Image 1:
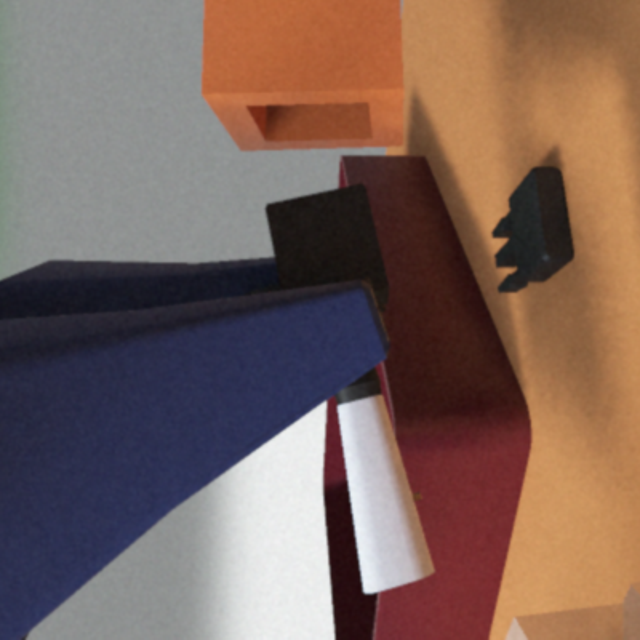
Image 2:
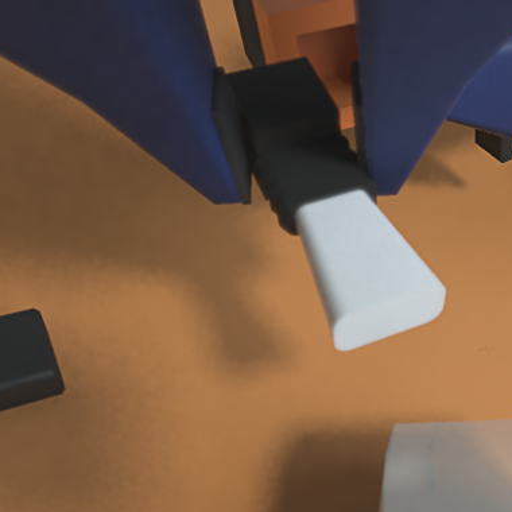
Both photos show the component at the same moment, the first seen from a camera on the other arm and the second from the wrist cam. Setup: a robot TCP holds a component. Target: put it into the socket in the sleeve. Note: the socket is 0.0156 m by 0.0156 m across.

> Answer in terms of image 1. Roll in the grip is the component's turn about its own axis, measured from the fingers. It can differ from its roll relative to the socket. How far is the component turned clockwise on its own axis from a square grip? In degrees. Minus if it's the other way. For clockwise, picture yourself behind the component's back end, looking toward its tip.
4
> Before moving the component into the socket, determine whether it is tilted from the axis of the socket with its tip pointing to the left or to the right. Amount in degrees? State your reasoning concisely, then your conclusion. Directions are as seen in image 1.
Tip at (318, 206)
50 mm back along its center line: (392, 549)
If it were straight, that would be at (321, 558)
The difference has a component of 71.0 px to the right
At about 7.31 px/mm, that's 71.0 / 7.31 = 9.7 mm
Its back end leans asin(9.7 / 50) = 11° that way, so its tip points to the left
Answer: left, 11 degrees
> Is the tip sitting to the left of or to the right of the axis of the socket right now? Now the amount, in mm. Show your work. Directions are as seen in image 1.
Tip at (318, 206), socket at (313, 123)
Gap along the axis ≈ 8.1 mm
Pushed straight in, it lands at (317, 156)
Its miss has a component of 3.5 px to the right
Scale that way ≈ 6.87 px/mm
Offset = 3.5 / 6.87 = 0.5 mm
Answer: right, 0.5 mm
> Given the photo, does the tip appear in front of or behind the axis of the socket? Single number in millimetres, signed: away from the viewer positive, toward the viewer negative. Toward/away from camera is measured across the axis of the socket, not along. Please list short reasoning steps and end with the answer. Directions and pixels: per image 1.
Image 1: tip at (318, 206), socket at (313, 123)
Image 2: tip at (269, 100), socket at (341, 68)
Let g be the gap along the axis, d the offset away from image 1's camera, and s the offset to the right in image 1
s ≈ 0.5 mm
In image 1 it looks 12.9 mm out along the axis: 0.95 g + 0.32 d = 12.9
In image 2 it looks -13.7 mm across the axis (right is positive): -0.82 d - 0.57 s = -13.7
Solving: g = 8.1 mm, d = 16.4 mm
Answer: 16.4
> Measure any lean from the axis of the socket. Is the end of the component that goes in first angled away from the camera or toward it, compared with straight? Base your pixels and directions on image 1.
away
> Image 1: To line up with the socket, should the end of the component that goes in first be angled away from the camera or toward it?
toward
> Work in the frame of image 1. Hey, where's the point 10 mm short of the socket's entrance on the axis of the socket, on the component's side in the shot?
(314, 194)
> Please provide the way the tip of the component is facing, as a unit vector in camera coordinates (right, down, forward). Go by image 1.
[-0.25, -0.93, 0.29]
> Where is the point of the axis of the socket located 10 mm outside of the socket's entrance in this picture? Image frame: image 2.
(358, 90)
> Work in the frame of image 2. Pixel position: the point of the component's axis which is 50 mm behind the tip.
(382, 303)
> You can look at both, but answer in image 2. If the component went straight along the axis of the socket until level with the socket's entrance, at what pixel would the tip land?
(259, 81)
